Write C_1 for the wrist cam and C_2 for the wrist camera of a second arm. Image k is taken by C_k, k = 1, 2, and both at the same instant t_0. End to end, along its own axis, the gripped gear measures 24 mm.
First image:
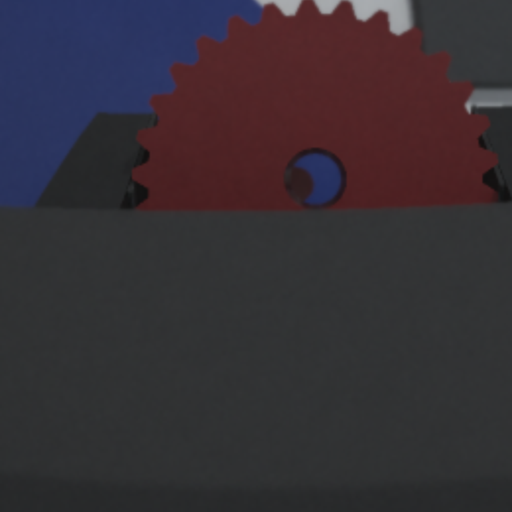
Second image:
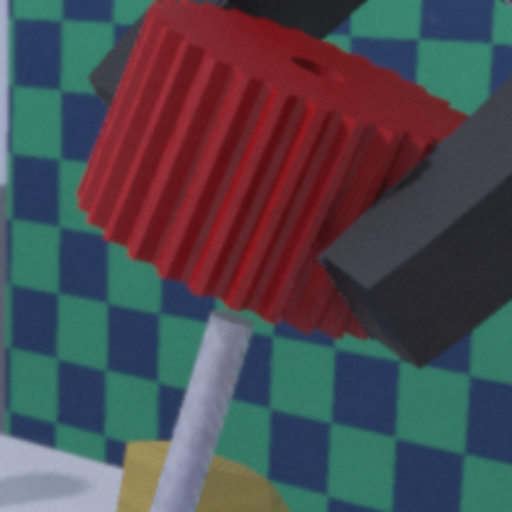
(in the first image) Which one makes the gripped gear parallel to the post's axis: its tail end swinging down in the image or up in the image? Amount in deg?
Up, 1°

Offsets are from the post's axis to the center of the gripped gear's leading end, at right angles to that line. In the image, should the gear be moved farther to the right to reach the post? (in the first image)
No

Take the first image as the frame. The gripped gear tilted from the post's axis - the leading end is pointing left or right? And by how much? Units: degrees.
Right, 8°

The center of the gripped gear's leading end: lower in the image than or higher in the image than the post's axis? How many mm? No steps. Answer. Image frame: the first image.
Higher, 0.7 mm
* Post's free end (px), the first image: (296, 184)
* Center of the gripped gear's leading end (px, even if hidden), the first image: (315, 179)
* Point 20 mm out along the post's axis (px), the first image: (314, 182)
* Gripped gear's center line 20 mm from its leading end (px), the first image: (315, 179)
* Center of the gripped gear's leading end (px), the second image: (237, 255)
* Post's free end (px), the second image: (233, 318)
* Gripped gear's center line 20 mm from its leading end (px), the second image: (305, 99)
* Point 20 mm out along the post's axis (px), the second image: (283, 156)
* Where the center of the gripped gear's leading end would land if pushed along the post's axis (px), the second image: (219, 312)
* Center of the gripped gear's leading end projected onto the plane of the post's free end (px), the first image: (308, 179)
